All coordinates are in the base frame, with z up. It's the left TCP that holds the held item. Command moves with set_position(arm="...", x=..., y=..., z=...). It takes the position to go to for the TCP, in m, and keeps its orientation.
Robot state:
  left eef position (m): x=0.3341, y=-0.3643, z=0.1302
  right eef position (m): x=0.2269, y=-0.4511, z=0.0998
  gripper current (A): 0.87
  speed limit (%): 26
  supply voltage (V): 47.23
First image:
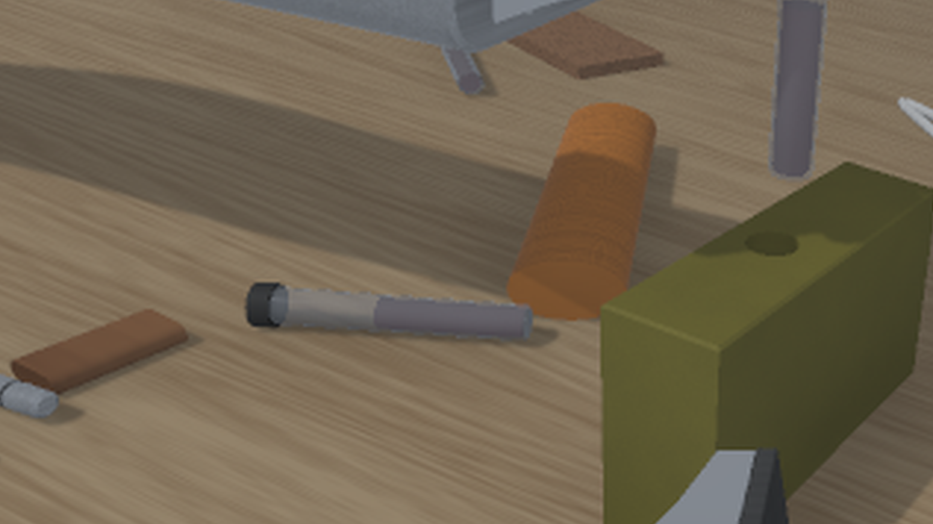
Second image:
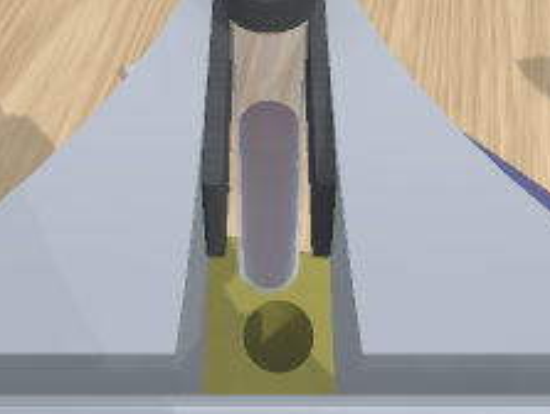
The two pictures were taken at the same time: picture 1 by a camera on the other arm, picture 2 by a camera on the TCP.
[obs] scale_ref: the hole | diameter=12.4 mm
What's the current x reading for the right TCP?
0.2269 m
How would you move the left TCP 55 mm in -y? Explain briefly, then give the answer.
Now at x=0.3341, y=-0.3643, z=0.1302
Move by x=0.0000, y=-0.0550, z=0.0000
x: 0.3341 + 0.0000 = 0.3341
y: -0.3643 - 0.0550 = -0.4193
z: 0.1302 + 0.0000 = 0.1302
Answer: set_position(arm="left", x=0.3341, y=-0.4193, z=0.1302)
